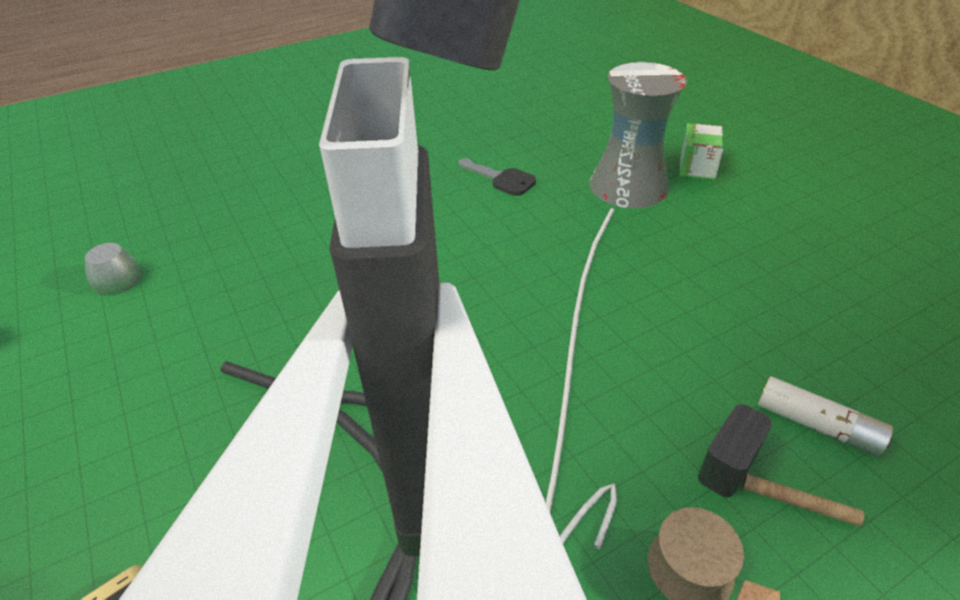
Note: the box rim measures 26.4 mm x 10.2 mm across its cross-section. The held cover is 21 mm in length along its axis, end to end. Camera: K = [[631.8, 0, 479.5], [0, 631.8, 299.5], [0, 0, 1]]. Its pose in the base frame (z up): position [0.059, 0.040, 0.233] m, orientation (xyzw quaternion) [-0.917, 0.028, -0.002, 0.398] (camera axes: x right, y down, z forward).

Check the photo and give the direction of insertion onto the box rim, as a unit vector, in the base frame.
[0.00, 0.01, -1.00]
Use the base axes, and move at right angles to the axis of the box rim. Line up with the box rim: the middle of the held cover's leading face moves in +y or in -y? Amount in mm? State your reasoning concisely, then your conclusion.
Move right ≈ -9.5 mm, along [1.00, 0.08, 0.00]
Move away from the camera ≈ -1.3 mm, along [-0.08, 1.00, 0.01]
y: -9.5 × 0.08 + -1.3 × 1.0 = -2.1 mm
Answer: 2.1 mm -y
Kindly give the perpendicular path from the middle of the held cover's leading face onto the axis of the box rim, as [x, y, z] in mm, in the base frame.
[-9.3, -2.1, 0.0]
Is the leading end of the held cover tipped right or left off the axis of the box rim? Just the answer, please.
left
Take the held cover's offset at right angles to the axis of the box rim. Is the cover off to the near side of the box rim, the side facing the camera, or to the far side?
far
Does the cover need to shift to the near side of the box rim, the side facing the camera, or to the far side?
near
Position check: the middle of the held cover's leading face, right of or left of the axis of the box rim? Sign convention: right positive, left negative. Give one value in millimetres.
9.5
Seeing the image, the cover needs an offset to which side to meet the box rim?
The left
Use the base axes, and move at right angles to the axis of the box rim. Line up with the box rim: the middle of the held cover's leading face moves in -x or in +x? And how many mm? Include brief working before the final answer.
Move right ≈ -9.5 mm, along [1.00, 0.08, 0.00]
Move away from the camera ≈ -1.3 mm, along [-0.08, 1.00, 0.01]
x: -9.5 × 1.0 + -1.3 × -0.08 = -9.4 mm
Answer: 9.4 mm -x
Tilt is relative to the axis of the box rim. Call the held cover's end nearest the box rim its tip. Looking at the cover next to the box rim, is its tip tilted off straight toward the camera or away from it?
Its tip is tilted off toward the camera.
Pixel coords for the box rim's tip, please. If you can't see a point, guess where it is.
(368, 98)
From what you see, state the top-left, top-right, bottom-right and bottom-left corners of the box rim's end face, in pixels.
(341, 59), (409, 56), (402, 146), (317, 150)
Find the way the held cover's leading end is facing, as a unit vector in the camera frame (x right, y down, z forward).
[-0.28, 0.83, 0.48]
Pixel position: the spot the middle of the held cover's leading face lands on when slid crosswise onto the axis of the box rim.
(360, 42)
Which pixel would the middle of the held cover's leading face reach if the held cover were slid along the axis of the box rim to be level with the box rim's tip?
(437, 88)
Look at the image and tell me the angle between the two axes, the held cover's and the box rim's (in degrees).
22
